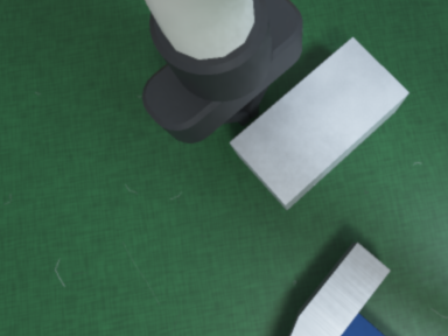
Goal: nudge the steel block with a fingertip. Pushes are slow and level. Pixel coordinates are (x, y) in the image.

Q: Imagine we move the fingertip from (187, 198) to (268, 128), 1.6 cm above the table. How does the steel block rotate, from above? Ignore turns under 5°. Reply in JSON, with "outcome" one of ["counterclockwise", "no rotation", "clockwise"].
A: {"outcome": "clockwise"}
